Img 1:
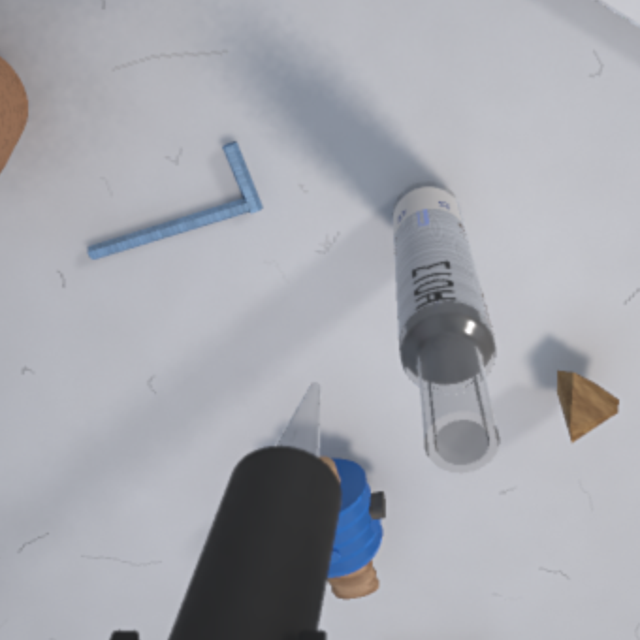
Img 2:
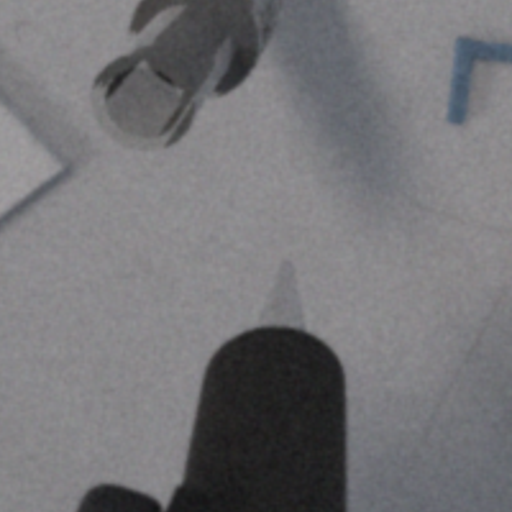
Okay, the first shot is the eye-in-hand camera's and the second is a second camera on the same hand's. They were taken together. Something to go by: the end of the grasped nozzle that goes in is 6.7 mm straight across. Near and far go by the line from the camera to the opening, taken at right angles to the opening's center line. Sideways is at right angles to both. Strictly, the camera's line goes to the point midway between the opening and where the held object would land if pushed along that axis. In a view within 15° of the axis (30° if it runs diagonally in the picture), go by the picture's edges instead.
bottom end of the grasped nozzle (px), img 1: (315, 386)
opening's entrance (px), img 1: (462, 442)
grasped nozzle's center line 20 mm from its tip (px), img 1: (286, 488)
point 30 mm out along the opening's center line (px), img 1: (489, 618)
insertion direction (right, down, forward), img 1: [0.00, -0.44, 0.90]
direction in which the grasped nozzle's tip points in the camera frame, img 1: [0.09, -0.44, 0.89]
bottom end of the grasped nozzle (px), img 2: (286, 265)
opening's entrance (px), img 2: (143, 103)
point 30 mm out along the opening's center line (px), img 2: (35, 237)
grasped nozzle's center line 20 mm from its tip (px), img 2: (275, 382)
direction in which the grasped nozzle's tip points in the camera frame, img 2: [-0.11, -0.35, 0.93]
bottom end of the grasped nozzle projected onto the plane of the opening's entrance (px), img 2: (288, 257)
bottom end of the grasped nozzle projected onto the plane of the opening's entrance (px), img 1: (316, 379)
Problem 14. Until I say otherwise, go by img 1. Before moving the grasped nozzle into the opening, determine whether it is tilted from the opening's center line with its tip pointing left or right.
right
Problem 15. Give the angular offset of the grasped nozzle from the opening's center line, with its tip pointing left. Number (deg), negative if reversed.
-5
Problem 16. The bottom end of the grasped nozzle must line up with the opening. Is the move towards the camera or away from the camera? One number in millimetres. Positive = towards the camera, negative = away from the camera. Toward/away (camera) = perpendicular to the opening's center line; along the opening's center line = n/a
-10.6
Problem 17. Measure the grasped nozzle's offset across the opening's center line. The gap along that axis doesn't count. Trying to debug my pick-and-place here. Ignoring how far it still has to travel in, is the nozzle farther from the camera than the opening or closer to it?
Closer
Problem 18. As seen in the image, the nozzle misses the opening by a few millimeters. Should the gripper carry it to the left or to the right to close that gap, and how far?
To the right, 18.9 mm
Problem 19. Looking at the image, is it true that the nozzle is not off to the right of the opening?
Yes
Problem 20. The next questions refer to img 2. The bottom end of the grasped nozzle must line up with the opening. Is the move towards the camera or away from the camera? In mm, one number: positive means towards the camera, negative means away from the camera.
8.9
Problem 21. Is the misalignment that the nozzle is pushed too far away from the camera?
Yes
